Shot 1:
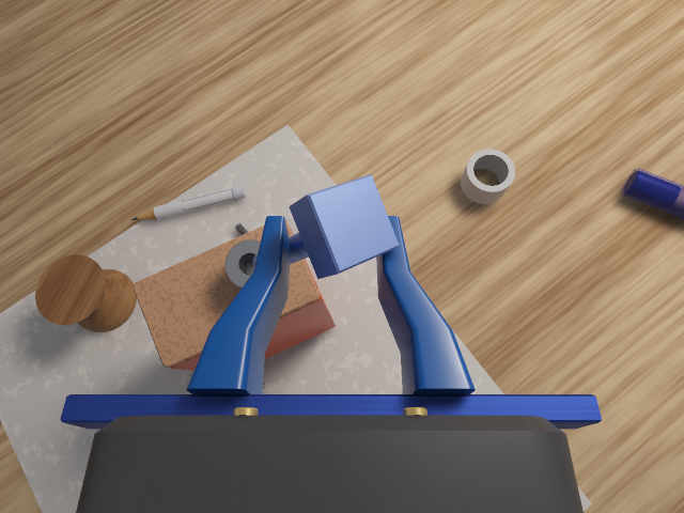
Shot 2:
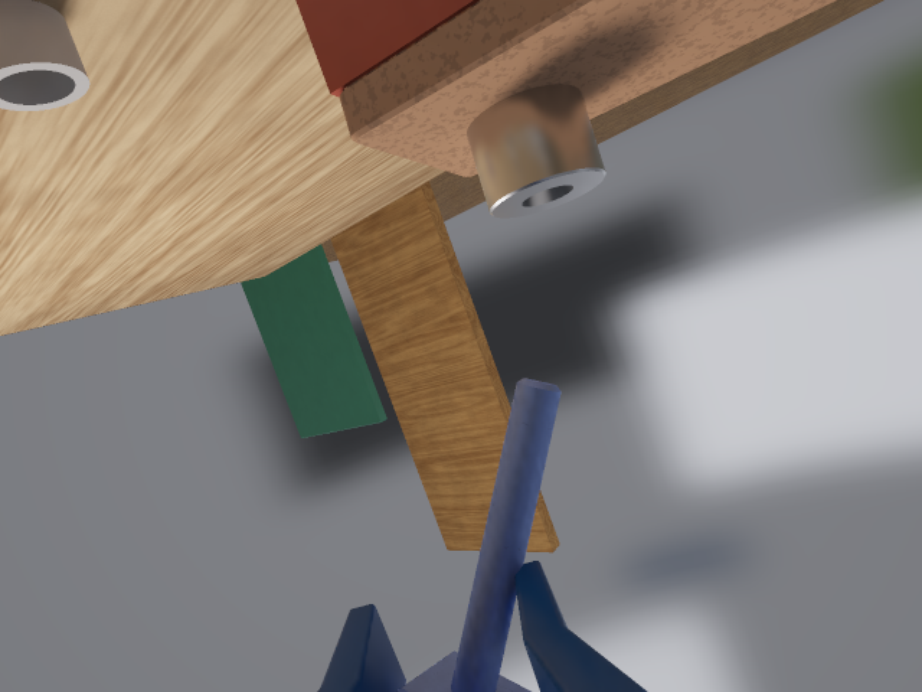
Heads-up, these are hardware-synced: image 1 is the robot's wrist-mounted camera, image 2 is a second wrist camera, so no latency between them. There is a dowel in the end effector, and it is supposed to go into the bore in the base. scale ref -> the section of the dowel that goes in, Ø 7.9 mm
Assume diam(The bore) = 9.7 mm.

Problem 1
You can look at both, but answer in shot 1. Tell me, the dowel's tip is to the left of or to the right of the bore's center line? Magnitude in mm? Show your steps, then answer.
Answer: Tip at (262, 263), bore at (249, 263)
Gap along the axis ≈ 31.8 mm
Pushed straight in, it lands at (274, 273)
Its miss has a component of 25.3 px to the right
Scale that way ≈ 2.29 px/mm
Offset = 25.3 / 2.29 = 11.0 mm
Answer: right, 11.0 mm
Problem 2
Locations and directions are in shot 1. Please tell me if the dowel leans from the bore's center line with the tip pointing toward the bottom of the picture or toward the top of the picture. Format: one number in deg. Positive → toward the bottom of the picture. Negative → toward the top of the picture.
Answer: +1
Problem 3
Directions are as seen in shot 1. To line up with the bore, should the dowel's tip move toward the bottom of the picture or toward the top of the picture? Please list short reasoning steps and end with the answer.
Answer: Tip at (262, 263), bore at (249, 263)
Gap along the axis ≈ 31.8 mm
Pushed straight in, it lands at (274, 273)
Its miss has a component of 10.0 px toward the bottom of the picture
Scale that way ≈ 2.27 px/mm
Offset = 10.0 / 2.27 = 4.4 mm
Answer: up
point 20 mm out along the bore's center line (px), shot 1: (239, 256)
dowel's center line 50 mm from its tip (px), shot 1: (323, 236)
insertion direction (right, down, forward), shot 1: [0.00, 0.16, 0.99]
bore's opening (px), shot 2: (547, 196)
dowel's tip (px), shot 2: (540, 382)
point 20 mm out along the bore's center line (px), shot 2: (579, 301)
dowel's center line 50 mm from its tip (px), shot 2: (479, 659)
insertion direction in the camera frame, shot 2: [-0.28, -0.96, 0.04]
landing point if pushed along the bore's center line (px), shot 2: (488, 208)
